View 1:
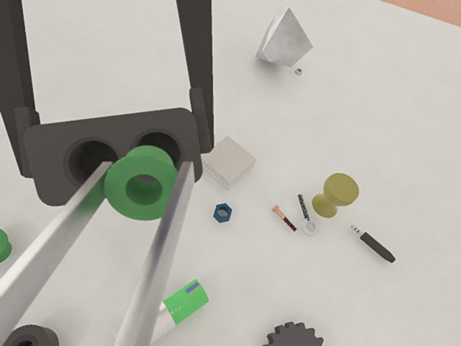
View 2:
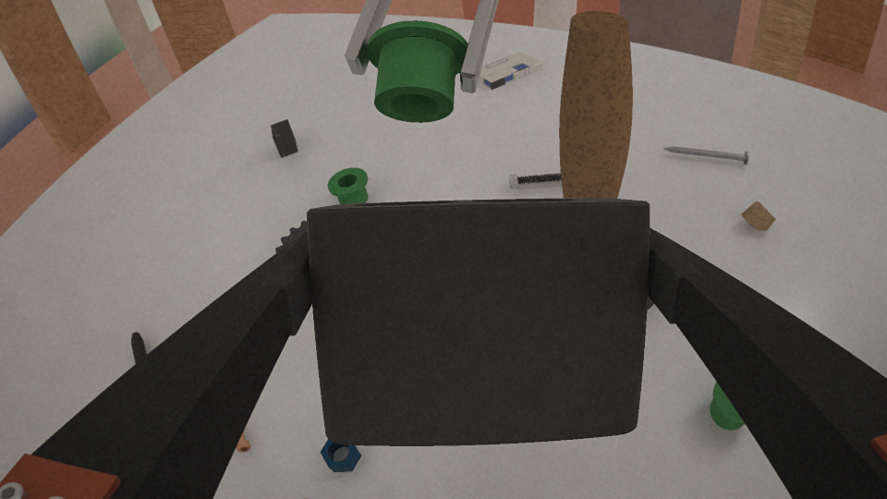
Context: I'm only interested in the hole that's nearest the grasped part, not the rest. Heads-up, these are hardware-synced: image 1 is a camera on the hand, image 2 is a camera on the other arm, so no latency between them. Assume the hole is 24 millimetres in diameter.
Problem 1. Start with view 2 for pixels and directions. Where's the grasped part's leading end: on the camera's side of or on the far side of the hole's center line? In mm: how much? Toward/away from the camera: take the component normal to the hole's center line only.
Far side, 1.7 mm
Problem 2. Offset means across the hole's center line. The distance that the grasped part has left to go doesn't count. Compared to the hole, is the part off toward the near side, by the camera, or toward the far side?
Toward the far side, 1.7 mm.
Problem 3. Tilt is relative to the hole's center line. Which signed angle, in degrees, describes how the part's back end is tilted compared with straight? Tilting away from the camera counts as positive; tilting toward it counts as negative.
+18°
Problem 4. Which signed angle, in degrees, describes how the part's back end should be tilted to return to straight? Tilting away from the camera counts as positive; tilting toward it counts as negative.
-18°
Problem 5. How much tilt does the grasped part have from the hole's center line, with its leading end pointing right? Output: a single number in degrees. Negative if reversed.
-6
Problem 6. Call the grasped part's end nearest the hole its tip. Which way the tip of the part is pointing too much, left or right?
It points too much to the left.
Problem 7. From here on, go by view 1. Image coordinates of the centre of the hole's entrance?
[157, 155]
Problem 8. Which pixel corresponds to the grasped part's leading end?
[148, 168]
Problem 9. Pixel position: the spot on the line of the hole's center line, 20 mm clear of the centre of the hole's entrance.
[155, 161]
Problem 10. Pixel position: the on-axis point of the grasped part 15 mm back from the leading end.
[144, 186]
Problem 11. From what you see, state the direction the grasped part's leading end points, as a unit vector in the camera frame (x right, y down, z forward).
[-0.14, -0.47, 0.87]
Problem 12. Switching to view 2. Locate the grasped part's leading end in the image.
[413, 105]
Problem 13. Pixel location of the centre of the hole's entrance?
[405, 203]
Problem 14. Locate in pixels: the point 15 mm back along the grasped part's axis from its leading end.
[417, 58]
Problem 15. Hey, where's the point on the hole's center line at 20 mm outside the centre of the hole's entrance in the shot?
[403, 127]
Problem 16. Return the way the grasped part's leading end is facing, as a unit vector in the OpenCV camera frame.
[-0.05, 0.98, -0.19]
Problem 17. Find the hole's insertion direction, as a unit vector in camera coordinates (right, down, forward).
[0.03, 0.99, 0.12]
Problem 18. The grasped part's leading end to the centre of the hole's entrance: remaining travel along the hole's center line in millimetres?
26.0 mm
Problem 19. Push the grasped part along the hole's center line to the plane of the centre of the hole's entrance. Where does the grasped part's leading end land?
[416, 202]
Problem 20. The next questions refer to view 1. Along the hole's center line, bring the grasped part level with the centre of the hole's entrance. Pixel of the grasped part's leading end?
[152, 160]
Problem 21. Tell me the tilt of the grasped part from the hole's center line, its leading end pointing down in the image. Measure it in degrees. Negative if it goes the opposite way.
-18
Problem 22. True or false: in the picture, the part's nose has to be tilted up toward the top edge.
False
